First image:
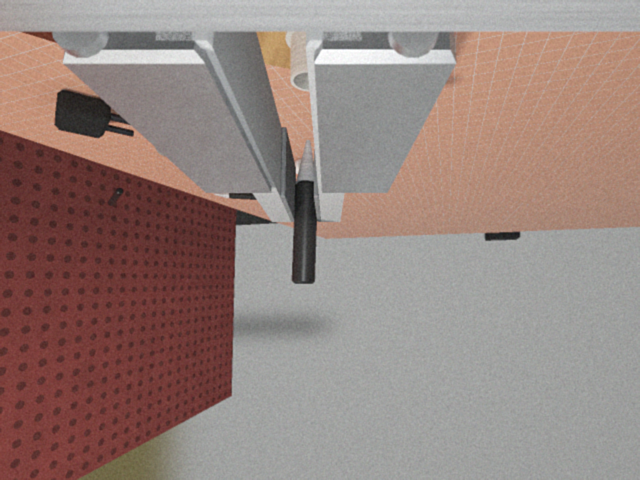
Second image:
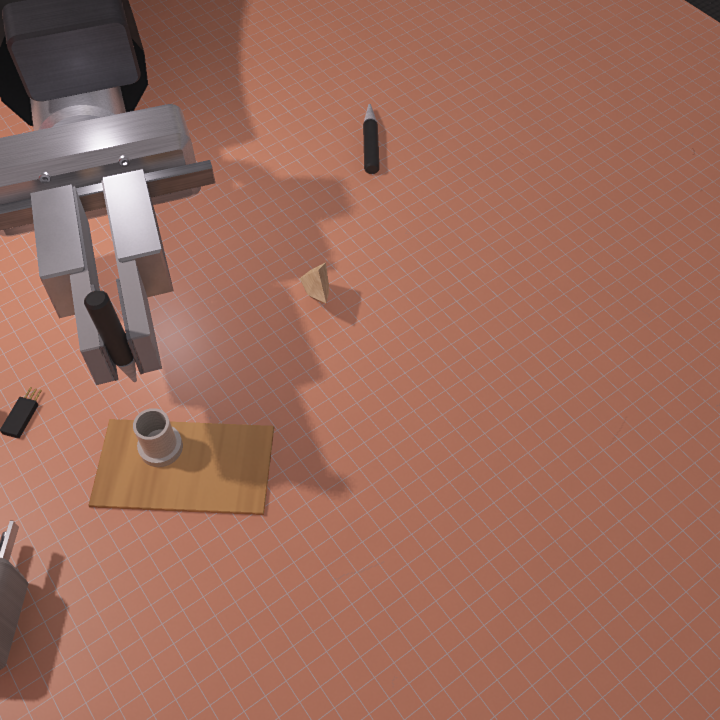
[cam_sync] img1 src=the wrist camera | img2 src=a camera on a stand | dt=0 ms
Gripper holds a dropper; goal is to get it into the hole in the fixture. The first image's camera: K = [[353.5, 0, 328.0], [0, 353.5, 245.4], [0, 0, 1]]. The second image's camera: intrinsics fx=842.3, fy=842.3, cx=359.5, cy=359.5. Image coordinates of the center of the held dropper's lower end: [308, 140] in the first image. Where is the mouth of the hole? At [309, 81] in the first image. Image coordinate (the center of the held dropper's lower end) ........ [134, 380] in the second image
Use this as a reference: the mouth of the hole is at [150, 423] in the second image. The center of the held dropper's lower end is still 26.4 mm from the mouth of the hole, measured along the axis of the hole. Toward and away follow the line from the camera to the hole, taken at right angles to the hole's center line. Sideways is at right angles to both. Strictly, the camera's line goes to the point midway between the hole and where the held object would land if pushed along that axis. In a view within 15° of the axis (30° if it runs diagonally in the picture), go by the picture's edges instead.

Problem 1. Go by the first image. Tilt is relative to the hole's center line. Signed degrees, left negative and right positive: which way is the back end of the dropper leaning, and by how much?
-1.6°
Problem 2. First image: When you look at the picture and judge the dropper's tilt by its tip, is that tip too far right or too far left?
The tip is too far right.
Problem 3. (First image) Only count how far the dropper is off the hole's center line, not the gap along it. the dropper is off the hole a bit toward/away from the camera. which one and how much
toward, 5 mm
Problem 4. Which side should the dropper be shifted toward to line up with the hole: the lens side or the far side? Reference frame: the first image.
the far side
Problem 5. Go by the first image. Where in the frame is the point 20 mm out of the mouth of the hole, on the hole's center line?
[309, 129]
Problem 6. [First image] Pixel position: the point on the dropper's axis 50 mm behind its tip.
[303, 273]
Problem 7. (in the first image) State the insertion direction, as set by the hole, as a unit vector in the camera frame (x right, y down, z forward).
[0.00, -1.00, 0.09]
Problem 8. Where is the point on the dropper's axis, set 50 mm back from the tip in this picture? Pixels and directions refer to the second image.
[98, 304]
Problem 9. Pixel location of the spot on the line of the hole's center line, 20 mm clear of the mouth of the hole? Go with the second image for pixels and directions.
[140, 399]
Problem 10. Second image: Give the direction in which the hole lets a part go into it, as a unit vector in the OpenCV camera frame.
[0.00, 0.55, 0.83]
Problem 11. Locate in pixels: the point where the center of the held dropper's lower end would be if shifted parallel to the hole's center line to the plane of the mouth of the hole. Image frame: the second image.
[148, 413]
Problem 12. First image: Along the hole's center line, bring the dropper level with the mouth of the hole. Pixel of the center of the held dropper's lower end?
[308, 74]
